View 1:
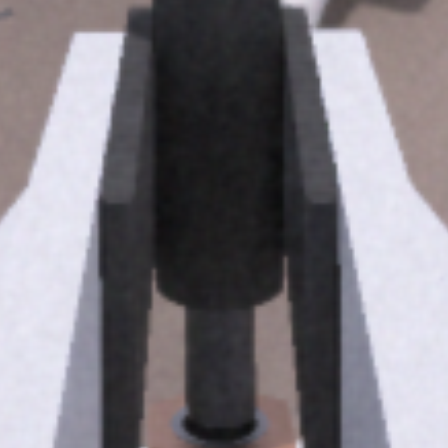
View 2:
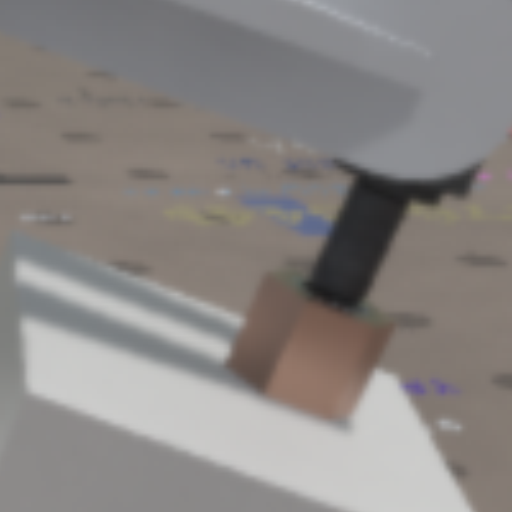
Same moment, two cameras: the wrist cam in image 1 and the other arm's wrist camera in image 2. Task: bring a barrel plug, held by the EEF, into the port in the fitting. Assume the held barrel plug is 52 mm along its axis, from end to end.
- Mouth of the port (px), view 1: [219, 423]
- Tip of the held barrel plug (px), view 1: [221, 421]
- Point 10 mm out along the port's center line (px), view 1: [218, 297]
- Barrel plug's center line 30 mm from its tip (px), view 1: [217, 42]
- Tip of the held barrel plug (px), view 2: [333, 295]
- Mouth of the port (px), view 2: [332, 296]
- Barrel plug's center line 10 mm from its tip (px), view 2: [381, 193]
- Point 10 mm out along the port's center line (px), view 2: [379, 194]
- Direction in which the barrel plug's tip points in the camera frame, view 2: [-0.36, 0.87, 0.35]
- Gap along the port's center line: 0.2 mm
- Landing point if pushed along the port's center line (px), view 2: [332, 297]
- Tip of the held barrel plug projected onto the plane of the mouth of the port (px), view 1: [221, 423]
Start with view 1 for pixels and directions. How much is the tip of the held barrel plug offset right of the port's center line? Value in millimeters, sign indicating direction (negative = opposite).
0.1
